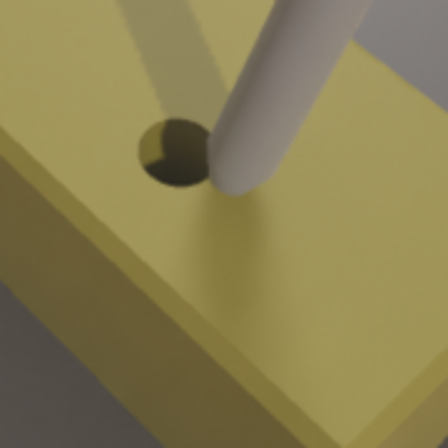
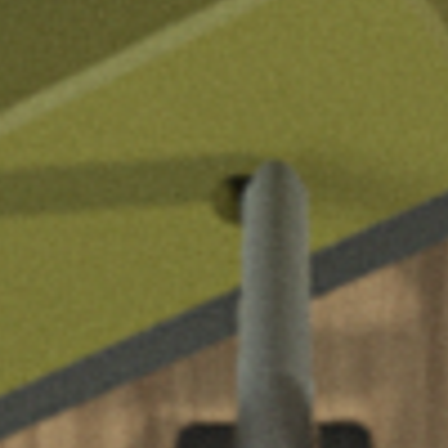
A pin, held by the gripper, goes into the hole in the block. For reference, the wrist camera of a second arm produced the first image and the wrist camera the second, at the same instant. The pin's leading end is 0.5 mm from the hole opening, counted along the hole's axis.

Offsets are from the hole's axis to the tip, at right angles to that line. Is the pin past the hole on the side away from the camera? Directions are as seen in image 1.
No
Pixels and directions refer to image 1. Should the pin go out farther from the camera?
Yes
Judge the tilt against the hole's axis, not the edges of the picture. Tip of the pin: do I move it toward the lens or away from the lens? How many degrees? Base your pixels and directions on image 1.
Away from the lens, 2°
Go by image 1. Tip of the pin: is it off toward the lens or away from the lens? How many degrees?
Toward the lens, 2°
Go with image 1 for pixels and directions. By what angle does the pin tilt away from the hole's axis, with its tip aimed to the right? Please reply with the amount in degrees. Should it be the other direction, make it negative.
-10
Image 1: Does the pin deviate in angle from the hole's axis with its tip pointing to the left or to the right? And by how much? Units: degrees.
10° left
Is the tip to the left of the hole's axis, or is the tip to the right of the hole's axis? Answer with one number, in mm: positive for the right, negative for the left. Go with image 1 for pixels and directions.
+4.7
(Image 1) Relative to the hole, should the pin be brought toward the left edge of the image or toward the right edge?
It should be brought toward the left edge.
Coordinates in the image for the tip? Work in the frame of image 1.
[231, 175]
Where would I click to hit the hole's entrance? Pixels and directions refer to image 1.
[178, 152]
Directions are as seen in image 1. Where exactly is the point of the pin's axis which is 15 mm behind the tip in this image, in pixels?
[283, 75]
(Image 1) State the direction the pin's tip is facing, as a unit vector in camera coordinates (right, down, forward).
[-0.17, 0.62, 0.76]
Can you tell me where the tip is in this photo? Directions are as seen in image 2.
[276, 176]
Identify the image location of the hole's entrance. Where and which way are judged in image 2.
[243, 200]
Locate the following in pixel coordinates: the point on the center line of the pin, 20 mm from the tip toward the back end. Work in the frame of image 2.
[275, 312]
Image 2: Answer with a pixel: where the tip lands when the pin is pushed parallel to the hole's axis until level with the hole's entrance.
[276, 172]
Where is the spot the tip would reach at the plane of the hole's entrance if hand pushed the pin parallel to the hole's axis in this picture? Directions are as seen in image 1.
[230, 178]
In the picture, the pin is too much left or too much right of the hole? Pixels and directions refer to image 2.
Too much right
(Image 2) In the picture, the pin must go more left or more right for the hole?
More left
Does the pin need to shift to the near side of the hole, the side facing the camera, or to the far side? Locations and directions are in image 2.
far
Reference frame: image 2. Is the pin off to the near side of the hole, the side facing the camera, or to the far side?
near
